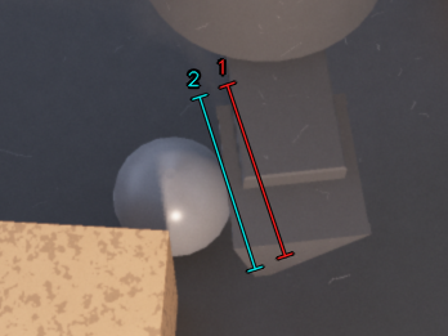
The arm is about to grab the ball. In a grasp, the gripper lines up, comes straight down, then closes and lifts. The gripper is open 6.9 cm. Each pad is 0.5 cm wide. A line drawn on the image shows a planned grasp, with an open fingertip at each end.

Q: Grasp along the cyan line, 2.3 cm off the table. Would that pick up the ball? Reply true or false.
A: false
